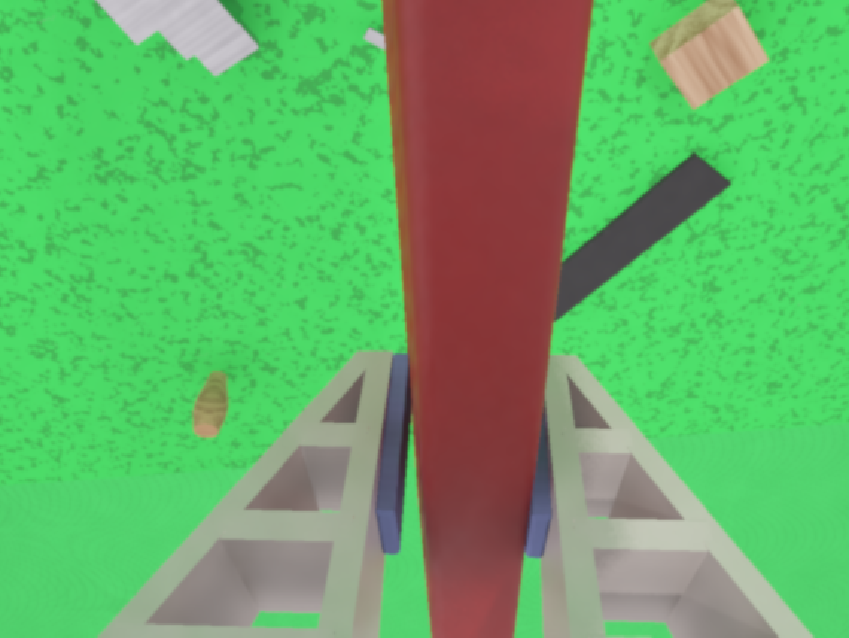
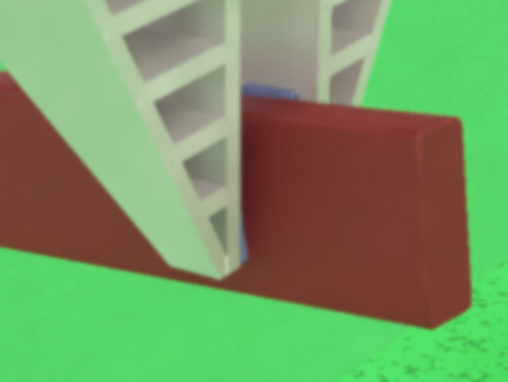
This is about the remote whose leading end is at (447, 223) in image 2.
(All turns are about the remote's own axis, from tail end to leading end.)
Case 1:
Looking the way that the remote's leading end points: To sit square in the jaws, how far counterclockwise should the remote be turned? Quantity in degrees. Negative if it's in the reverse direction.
-9
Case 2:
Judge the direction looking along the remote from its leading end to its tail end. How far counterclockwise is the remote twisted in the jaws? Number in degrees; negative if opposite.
-9
